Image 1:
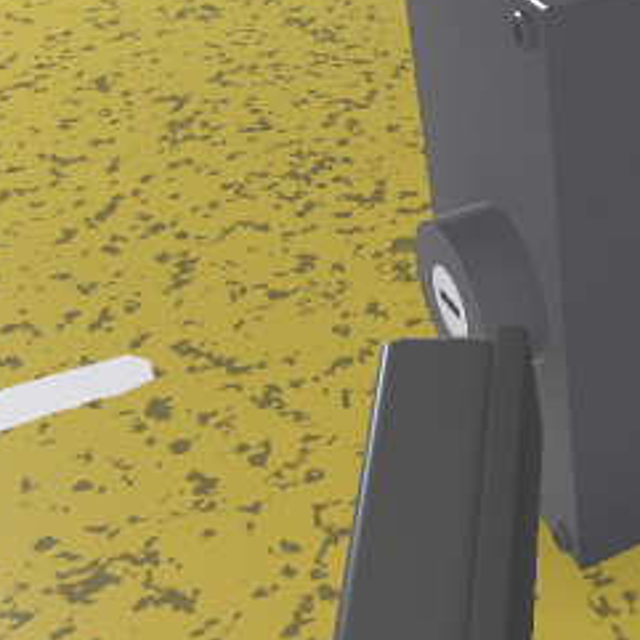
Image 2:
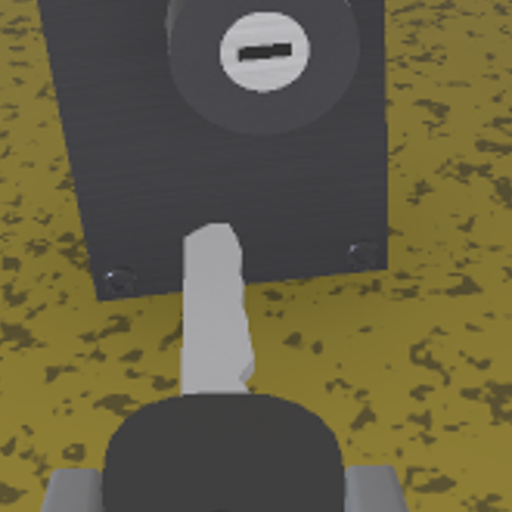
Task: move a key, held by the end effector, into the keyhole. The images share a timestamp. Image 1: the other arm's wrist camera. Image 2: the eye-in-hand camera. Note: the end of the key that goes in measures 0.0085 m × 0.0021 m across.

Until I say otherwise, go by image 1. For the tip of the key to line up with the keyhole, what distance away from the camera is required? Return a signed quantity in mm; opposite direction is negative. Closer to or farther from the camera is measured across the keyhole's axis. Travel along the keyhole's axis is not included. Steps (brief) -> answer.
Image 1: tip at (151, 369), keyhole at (449, 303)
Image 2: tip at (218, 231), keyhole at (264, 51)
Let g be the gap along the axis, d the offset away from image 1's camera, and s the offset downward in image 1
s ≈ -5.7 mm
In image 1 it looks 50.9 mm out along the axis: 0.96 g + 0.28 d = 50.9
In image 2 it looks -10.7 mm across the axis (right is positive): -0.88 d + 0.48 s = -10.7
Solving: g = 50.4 mm, d = 9.0 mm
=> -9.0

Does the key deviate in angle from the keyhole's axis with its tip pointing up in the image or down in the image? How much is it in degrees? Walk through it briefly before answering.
Tip at (151, 369)
20 mm back along its center line: (25, 405)
If it were straight, that would be at (26, 410)
The difference has a component of 5.4 px up in the image
At about 6.12 px/mm, that's 5.4 / 6.12 = 0.9 mm
Its tail end leans asin(0.9 / 20) = 3° that way, so its tip points down in the image
=> Down, 3 deg

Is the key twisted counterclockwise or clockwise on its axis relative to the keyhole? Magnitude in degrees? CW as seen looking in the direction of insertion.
Clockwise, 5 deg

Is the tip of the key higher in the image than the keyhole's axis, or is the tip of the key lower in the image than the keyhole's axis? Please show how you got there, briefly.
Tip at (151, 369), keyhole at (449, 303)
Gap along the axis ≈ 50.4 mm
Pushed straight in, it lands at (426, 278)
Its miss has a component of 31.2 px up in the image
Scale that way ≈ 5.44 px/mm
Offset = 31.2 / 5.44 = 5.7 mm
=> Higher

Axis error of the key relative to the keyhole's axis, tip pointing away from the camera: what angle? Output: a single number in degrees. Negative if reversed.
-2

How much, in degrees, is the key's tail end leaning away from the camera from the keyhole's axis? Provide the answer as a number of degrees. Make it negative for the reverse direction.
2
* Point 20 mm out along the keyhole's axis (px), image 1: (344, 339)
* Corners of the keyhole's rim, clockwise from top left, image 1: (439, 286), (459, 310), (460, 321), (440, 297)
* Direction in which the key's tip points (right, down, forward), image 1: [0.88, -0.26, 0.40]
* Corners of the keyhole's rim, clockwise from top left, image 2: (236, 47), (291, 42), (292, 56), (238, 61)
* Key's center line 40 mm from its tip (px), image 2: (223, 448)
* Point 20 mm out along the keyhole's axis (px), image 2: (277, 107)
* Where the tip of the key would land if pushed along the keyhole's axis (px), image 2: (199, 62)
